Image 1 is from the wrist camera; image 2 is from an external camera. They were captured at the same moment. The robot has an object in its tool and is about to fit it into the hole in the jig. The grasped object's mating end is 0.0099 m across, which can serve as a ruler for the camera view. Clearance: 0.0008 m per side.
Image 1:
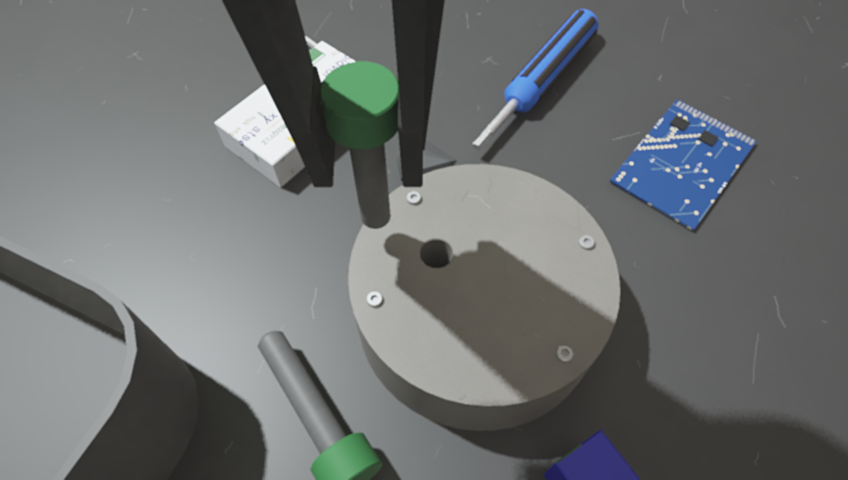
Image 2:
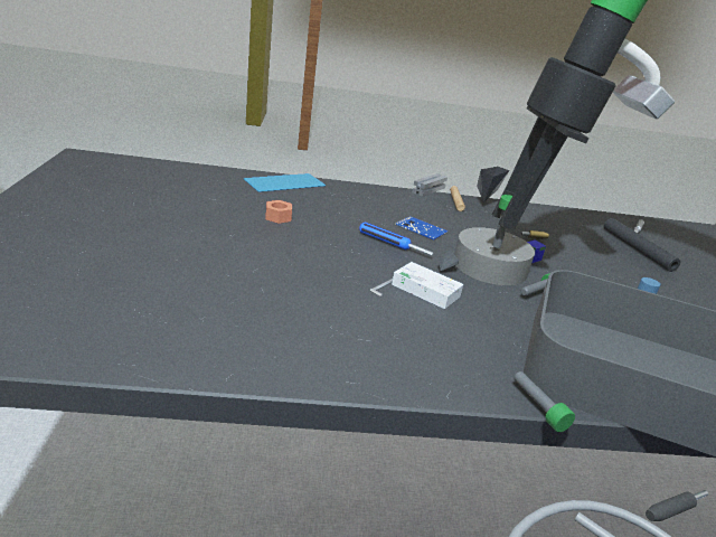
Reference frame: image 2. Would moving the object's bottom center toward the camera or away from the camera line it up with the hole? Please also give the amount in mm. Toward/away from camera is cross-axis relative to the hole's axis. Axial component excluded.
21.2 mm away

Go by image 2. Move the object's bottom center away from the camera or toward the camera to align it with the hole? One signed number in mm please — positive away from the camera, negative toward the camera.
21.2

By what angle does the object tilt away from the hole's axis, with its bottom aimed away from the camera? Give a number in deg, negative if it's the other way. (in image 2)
0
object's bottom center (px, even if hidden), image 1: [376, 218]
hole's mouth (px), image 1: [436, 253]
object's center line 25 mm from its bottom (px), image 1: [370, 172]
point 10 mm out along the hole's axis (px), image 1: [437, 238]
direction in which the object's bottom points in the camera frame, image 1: [0.00, 0.51, 0.86]
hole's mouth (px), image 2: [494, 248]
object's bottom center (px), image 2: [496, 247]
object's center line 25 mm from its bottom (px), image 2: [502, 226]
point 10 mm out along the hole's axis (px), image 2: [496, 241]
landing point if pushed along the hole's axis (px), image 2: [493, 256]
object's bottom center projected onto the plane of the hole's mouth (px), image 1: [378, 236]
